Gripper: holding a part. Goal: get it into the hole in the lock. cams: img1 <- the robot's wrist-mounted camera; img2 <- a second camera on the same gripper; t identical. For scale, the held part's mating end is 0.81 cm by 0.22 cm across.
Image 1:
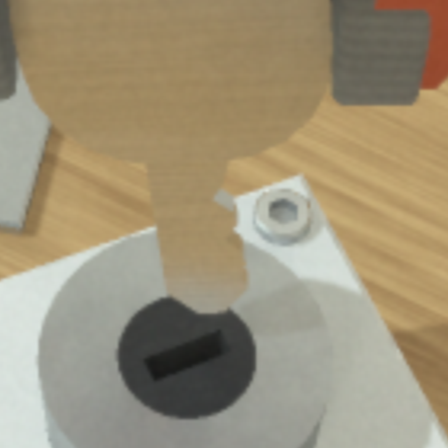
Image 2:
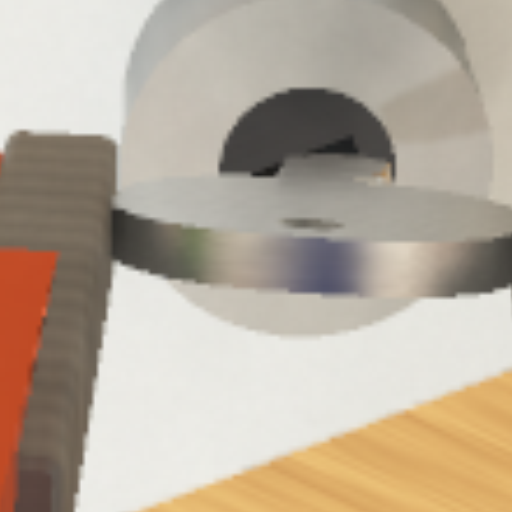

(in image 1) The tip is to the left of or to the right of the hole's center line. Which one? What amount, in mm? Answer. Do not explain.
2.0 mm right
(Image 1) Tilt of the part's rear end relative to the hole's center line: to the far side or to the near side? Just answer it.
far side
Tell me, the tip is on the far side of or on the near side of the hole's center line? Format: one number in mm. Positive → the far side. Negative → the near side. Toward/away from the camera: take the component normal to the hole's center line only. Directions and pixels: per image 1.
2.9
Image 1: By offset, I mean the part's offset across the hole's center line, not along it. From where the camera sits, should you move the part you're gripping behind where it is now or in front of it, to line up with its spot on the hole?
In front
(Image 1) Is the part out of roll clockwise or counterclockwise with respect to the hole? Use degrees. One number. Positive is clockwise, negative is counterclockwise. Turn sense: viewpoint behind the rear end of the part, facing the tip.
25
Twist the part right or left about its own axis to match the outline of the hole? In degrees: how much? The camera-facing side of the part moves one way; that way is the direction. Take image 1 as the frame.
25° right
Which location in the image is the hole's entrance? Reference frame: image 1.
(187, 355)
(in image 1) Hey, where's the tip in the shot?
(211, 305)
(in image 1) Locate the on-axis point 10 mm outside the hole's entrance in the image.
(190, 309)
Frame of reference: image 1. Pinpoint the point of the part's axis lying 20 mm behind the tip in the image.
(190, 142)
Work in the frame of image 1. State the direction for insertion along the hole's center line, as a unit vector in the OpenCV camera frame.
[-0.13, 0.40, 0.91]
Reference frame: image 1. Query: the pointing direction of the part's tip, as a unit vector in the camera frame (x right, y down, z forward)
[0.02, 0.65, 0.76]
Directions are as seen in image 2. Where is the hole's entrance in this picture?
(307, 169)
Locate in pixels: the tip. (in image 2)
(342, 169)
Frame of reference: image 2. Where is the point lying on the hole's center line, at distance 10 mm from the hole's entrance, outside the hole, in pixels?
(315, 225)
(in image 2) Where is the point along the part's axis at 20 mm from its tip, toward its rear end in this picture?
(327, 205)
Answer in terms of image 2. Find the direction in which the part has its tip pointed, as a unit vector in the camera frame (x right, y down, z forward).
[0.08, 0.03, 1.00]
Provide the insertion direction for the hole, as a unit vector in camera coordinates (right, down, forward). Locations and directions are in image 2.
[-0.05, -0.28, 0.96]
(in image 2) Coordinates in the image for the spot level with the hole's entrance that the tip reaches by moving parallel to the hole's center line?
(336, 138)
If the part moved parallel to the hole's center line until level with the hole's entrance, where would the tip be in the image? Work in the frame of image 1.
(209, 331)
